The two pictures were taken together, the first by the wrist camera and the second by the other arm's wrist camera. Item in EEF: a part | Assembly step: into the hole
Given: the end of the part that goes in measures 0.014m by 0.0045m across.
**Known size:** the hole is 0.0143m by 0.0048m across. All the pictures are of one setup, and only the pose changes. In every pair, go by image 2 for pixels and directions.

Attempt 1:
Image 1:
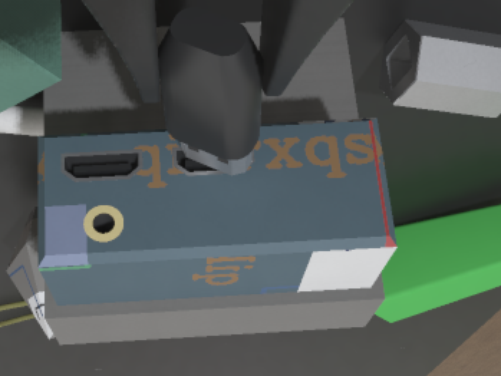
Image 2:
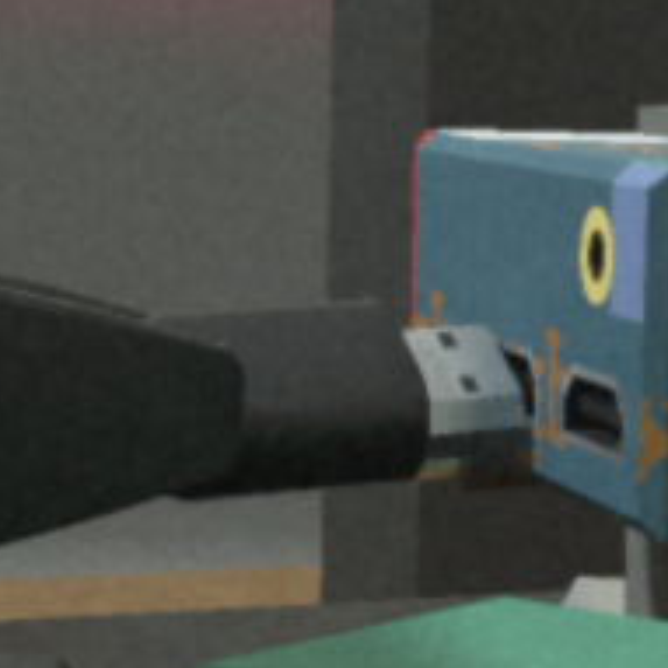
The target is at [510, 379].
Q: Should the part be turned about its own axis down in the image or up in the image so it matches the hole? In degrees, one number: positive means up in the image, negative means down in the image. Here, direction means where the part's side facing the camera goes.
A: 30.6

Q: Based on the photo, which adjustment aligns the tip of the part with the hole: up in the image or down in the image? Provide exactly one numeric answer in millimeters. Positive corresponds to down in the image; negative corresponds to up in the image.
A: 0.0

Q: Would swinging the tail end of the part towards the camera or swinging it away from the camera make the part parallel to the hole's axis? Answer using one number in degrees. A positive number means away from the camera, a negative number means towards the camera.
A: 2.4

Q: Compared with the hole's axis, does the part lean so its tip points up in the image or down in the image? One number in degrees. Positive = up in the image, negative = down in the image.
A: 4.0
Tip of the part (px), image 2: [502, 379]
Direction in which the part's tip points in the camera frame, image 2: [0.88, -0.07, 0.47]

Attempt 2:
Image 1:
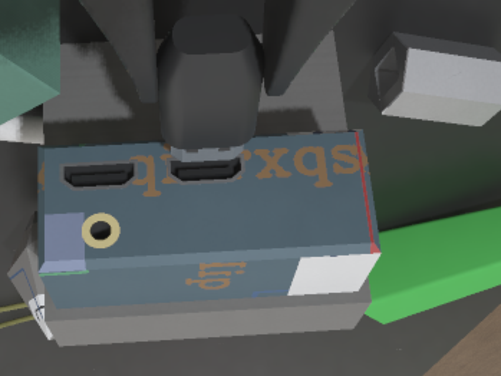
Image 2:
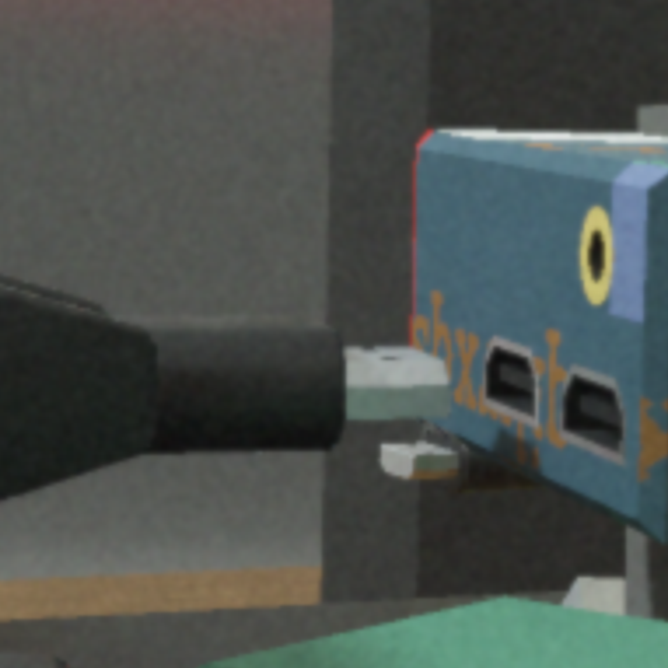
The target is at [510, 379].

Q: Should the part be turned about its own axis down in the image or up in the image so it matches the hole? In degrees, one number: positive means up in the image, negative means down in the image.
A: 0.0

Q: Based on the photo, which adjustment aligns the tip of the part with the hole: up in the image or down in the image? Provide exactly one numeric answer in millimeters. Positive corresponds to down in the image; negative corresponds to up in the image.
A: 0.0

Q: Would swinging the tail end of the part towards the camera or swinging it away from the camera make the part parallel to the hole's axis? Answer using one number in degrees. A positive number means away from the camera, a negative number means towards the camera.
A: 0.0

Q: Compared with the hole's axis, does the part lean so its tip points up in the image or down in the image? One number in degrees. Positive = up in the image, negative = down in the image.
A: 0.0
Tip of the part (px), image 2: [428, 380]
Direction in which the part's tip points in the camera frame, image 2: [0.90, 0.00, 0.43]

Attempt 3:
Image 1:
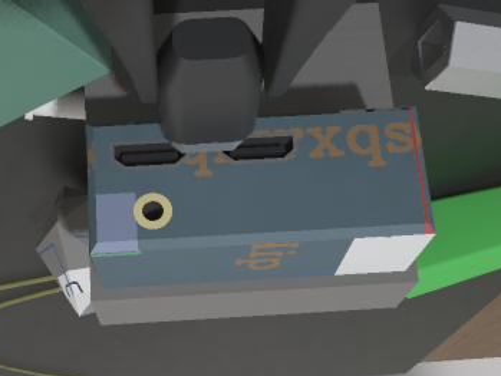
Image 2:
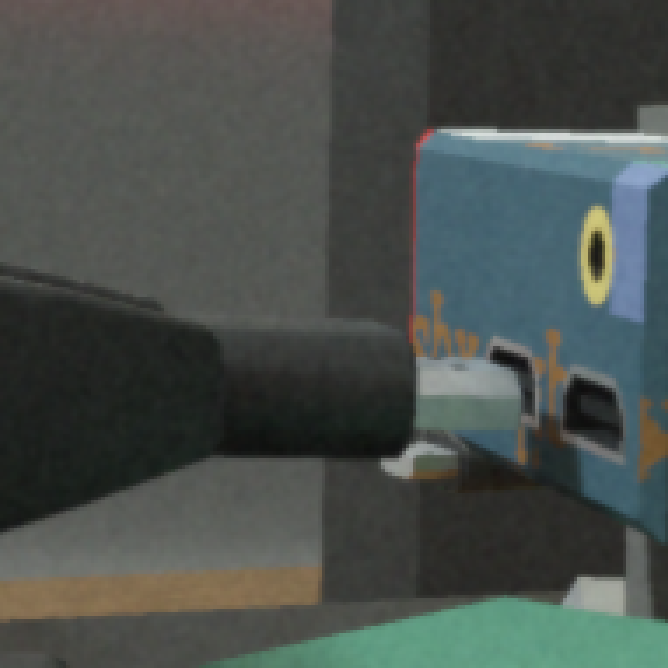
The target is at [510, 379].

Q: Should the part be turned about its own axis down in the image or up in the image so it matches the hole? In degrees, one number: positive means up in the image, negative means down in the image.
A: 0.0

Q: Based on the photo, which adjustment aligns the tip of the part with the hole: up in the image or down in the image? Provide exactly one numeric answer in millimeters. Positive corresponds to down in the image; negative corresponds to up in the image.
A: -1.1

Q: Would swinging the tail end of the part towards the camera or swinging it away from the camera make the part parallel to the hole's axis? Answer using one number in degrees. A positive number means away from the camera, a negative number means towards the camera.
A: 0.5

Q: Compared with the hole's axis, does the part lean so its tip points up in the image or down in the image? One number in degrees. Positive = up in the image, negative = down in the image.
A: -2.3
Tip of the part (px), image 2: [497, 392]
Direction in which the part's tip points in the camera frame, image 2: [0.90, 0.04, 0.44]

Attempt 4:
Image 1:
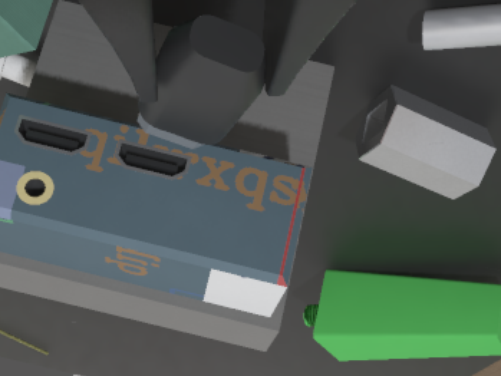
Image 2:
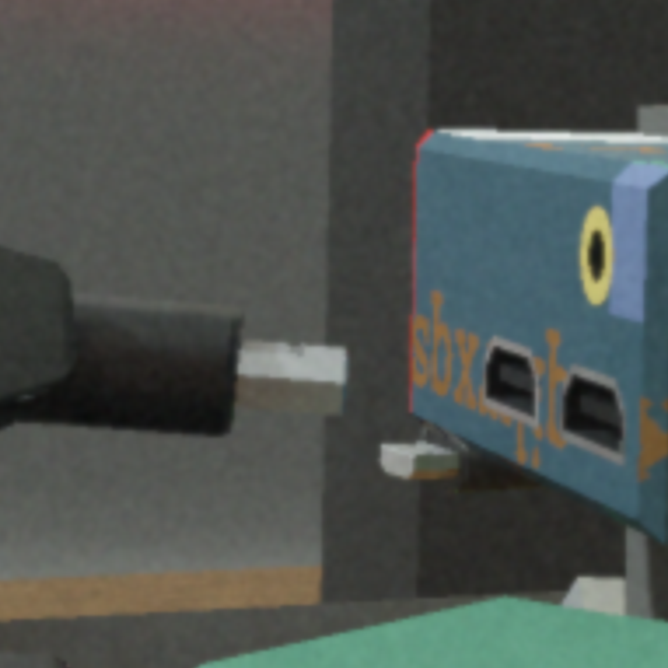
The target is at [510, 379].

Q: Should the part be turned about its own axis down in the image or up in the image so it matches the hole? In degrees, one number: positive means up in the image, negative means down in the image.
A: -0.7

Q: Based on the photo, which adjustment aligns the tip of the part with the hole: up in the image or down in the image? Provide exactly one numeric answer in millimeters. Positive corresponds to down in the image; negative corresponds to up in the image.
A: 0.1

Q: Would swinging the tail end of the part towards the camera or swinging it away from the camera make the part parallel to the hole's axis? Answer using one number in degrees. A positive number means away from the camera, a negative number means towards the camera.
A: -13.2

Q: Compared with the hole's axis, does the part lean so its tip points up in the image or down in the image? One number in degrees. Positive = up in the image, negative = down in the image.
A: -5.4
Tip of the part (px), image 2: [345, 380]
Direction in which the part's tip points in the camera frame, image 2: [0.97, 0.09, 0.21]

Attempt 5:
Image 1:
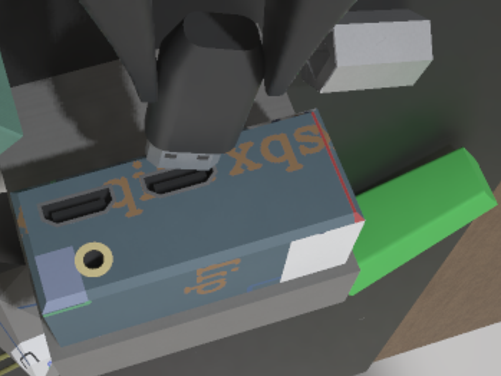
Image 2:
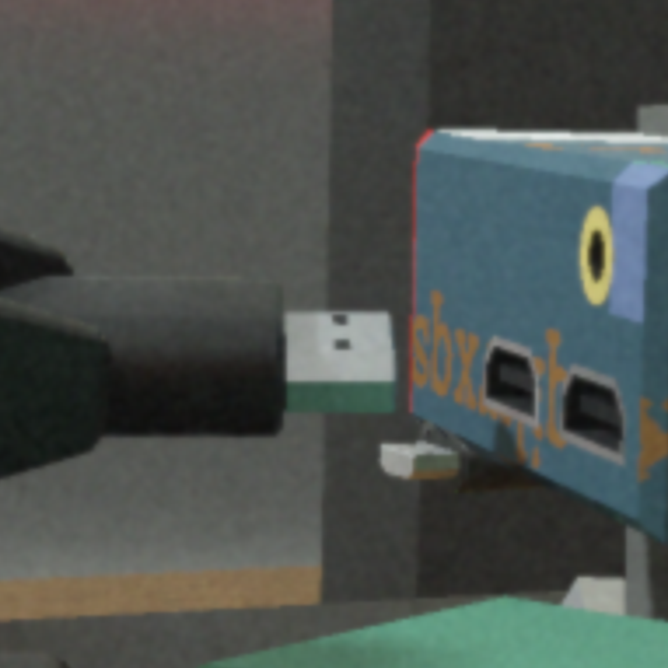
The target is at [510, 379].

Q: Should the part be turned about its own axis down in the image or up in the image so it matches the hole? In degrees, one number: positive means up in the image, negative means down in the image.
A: 13.3

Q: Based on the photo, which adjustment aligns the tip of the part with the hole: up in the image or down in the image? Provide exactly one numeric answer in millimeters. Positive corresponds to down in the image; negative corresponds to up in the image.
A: 1.9

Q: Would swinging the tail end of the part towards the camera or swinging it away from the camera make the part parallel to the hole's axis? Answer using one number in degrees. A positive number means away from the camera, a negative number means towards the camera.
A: -11.9

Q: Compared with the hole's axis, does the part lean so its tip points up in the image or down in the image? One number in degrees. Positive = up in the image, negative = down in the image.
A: -1.0
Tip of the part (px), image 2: [392, 358]
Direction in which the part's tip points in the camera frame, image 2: [0.97, 0.01, 0.23]
